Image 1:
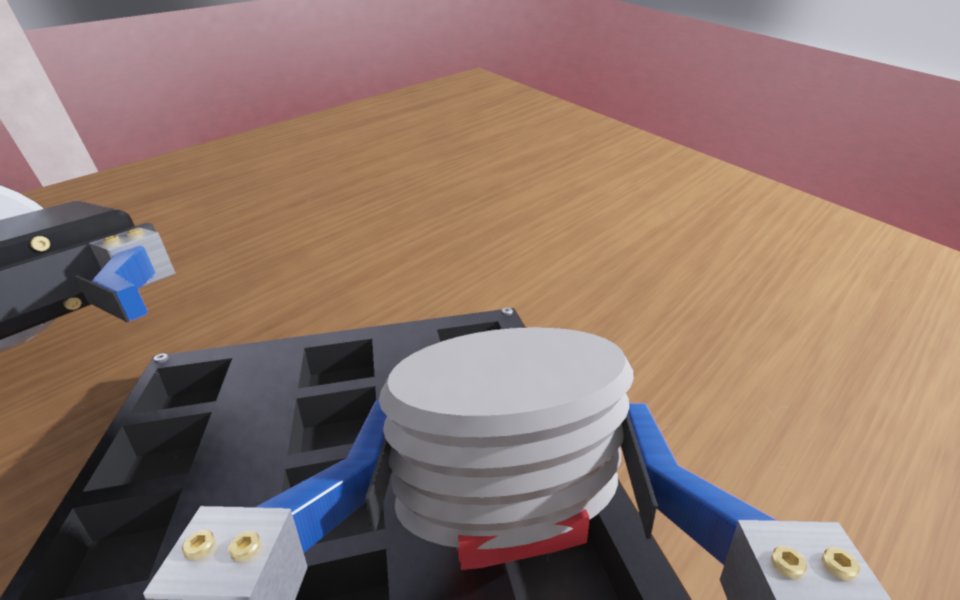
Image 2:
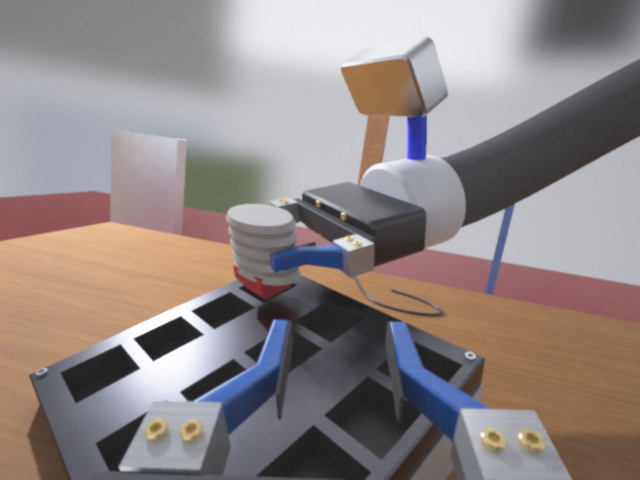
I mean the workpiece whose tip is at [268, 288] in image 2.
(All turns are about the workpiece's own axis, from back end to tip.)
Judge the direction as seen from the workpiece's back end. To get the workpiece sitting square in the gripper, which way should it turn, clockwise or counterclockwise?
Clockwise

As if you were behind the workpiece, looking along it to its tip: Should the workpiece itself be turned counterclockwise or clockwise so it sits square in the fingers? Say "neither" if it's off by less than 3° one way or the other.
Clockwise

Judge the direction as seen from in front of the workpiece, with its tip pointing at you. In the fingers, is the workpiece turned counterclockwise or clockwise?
Clockwise
